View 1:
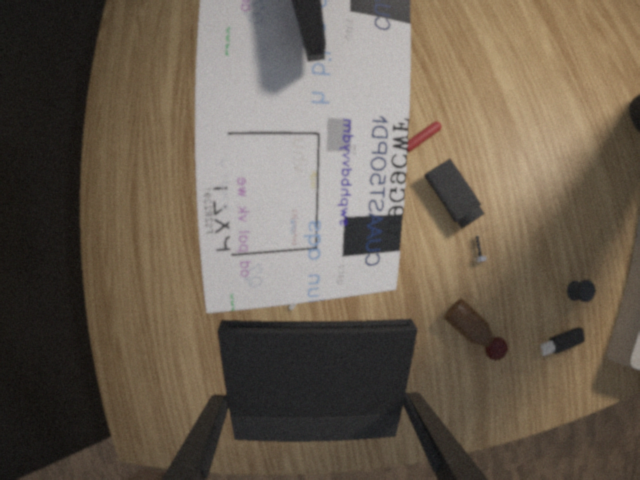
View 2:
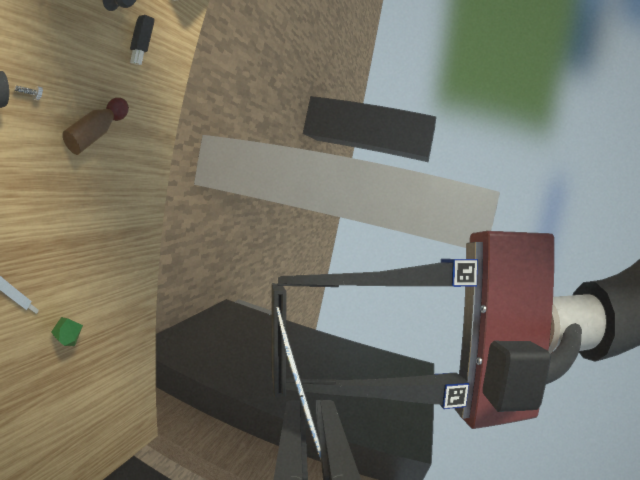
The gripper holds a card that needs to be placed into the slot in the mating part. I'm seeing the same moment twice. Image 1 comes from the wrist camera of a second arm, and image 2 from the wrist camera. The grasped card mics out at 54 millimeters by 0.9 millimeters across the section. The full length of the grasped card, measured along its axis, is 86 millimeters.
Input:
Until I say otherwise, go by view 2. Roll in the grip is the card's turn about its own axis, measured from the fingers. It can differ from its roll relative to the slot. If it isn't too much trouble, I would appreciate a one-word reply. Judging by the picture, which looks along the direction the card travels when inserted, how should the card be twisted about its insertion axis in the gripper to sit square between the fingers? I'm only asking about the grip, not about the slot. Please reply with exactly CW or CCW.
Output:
CW
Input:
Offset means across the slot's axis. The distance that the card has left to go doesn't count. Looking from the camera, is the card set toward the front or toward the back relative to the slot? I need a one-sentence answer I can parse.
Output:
It is set toward the back.
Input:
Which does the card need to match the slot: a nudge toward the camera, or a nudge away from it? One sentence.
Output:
It needs a nudge toward the camera.
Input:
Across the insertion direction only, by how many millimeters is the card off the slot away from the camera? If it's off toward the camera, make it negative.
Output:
+4.6 mm
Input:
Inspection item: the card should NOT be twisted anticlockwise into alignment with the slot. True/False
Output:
True
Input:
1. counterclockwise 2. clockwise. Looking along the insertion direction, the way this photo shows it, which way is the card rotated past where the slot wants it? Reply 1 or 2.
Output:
1
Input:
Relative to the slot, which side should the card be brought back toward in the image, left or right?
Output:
Left
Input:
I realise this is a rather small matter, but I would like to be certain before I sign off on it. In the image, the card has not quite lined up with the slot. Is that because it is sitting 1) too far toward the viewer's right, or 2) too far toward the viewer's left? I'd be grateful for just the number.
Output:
1
